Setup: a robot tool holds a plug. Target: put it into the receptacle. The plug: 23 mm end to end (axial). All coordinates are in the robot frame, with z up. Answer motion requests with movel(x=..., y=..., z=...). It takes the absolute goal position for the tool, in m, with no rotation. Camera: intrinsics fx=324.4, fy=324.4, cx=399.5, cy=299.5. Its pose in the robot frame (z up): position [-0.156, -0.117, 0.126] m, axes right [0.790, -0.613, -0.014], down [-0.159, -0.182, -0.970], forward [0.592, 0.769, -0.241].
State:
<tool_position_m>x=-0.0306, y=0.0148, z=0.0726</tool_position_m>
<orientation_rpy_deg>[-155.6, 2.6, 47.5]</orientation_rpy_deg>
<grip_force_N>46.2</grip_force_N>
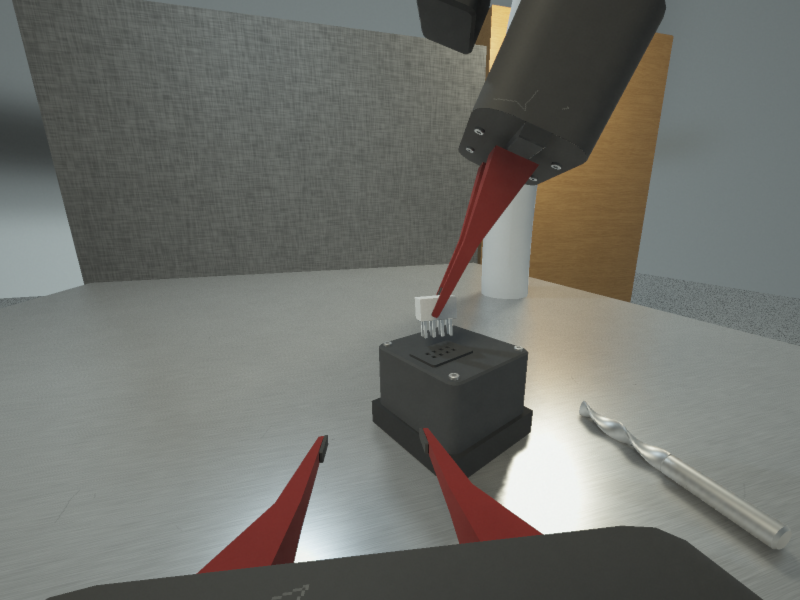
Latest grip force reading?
46.2 N
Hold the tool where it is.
movel(x=-0.0306, y=0.0148, z=0.0726)
